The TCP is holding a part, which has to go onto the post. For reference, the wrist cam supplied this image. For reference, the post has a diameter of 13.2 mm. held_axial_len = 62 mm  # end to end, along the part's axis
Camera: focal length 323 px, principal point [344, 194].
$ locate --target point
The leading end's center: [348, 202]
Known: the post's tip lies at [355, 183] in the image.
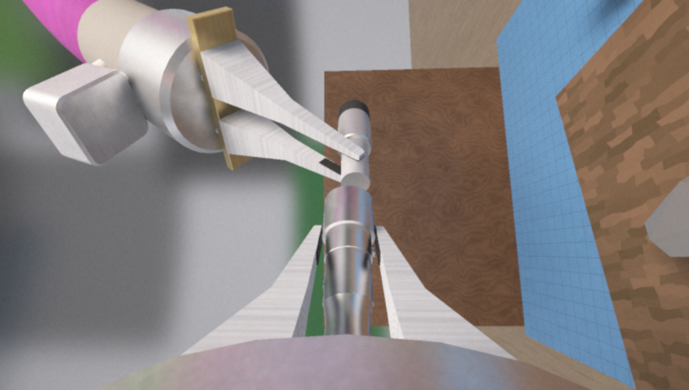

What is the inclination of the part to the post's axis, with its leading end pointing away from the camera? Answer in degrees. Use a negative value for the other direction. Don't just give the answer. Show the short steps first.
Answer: Leading end at [348, 202]
50 mm back along its center line: [347, 313]
If it were straight, that would be at [348, 311]
The difference has a component of 1.1 px further from the camera
At about 1.49 px/mm, that's 1.1 / 1.49 = 0.7 mm
Its tail end leans asin(0.7 / 50) = 1° that way, so its leading end points nearer to the camera
Answer: -1
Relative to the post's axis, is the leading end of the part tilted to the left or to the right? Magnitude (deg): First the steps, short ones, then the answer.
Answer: Leading end at [348, 202]
50 mm back along its center line: [347, 313]
If it were straight, that would be at [348, 311]
The difference has a component of 0.7 px to the left
At about 3.11 px/mm, that's 0.7 / 3.11 = 0.2 mm
Its tail end leans asin(0.2 / 50) = 0° that way
Answer: 0°
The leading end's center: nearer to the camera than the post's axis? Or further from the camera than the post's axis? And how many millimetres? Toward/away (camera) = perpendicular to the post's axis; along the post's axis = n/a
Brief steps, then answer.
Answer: Leading end at [348, 202], post at [355, 183]
Gap along the axis ≈ 9.6 mm
Pushed straight on, it lands at [348, 187]
Its miss has a component of 4.3 px further from the camera
Scale that way ≈ 1.65 px/mm
Offset = 4.3 / 1.65 = 2.6 mm
Answer: 2.6 mm further
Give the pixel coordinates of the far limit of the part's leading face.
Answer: [349, 218]
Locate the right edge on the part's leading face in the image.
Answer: [372, 202]
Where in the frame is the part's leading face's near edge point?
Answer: [348, 185]
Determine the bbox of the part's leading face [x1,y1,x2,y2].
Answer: [325, 185, 372, 218]
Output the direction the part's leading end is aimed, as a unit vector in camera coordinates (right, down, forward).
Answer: [0.01, -0.70, 0.72]
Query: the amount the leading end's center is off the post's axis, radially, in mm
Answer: 4.0
